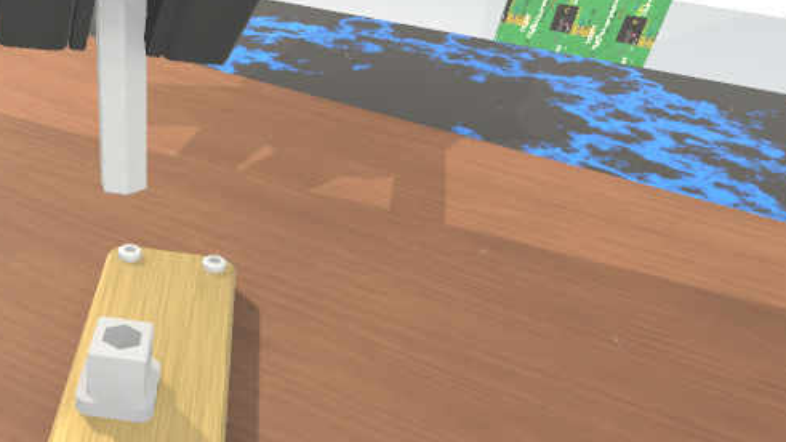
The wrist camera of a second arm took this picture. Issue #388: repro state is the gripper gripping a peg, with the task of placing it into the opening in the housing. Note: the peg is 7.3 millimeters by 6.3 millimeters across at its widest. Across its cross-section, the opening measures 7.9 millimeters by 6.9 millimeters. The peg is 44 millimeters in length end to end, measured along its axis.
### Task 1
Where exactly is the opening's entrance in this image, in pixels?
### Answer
(122, 336)

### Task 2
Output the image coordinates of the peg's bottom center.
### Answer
(123, 186)

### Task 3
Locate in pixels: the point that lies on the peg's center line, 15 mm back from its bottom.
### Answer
(121, 85)

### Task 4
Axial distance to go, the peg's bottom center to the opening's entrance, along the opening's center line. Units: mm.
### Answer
35 mm

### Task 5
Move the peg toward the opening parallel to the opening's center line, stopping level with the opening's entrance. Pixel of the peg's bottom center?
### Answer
(111, 368)

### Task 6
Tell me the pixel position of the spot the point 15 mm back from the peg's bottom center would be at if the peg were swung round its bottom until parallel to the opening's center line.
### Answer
(130, 88)

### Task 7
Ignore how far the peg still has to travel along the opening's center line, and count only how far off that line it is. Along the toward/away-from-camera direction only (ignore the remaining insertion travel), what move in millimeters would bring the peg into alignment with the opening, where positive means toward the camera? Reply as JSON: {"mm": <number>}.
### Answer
{"mm": -9}

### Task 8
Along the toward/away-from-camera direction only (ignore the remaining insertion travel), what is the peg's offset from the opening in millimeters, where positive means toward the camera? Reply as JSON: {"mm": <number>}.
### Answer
{"mm": 9}

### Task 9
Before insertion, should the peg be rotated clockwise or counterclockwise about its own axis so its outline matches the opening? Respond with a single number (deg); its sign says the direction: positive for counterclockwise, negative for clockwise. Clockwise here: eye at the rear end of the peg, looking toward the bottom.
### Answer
-17

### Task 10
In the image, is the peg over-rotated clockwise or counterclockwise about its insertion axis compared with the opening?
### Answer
counterclockwise

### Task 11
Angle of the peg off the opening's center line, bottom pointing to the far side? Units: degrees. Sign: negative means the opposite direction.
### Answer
-4

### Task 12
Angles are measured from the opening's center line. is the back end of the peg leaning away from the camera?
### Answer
yes

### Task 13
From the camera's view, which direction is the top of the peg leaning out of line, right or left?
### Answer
Left
